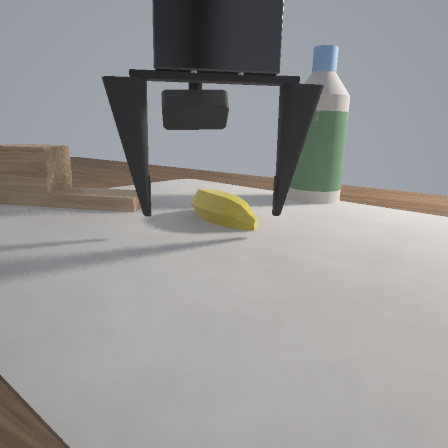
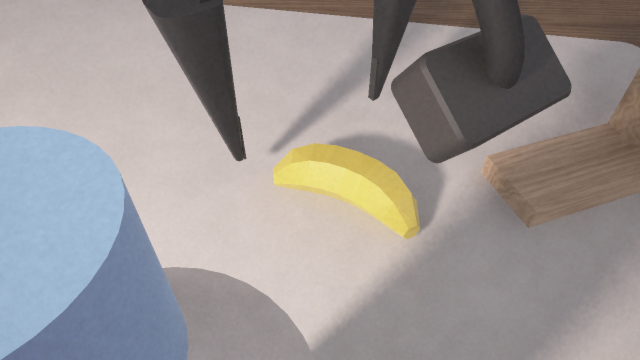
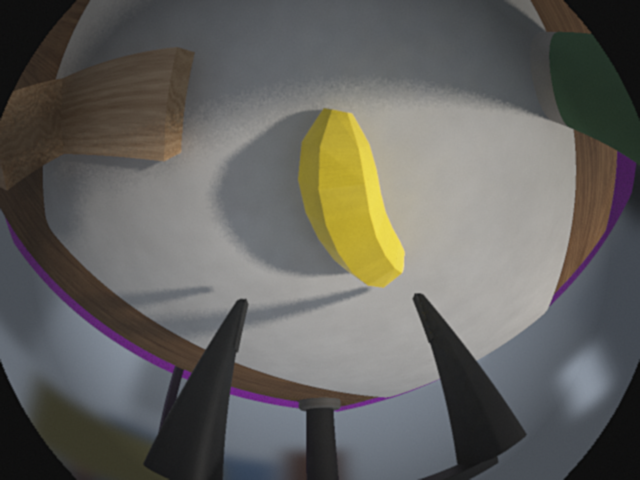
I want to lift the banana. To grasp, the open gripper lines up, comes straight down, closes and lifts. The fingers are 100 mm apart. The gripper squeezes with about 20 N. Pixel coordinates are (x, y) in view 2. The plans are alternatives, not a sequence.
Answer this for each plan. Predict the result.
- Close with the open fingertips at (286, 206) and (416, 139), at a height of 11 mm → It's held firmly, and lifts cleanly.
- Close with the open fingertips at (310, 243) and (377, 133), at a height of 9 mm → It's held firmly, and lifts cleanly.
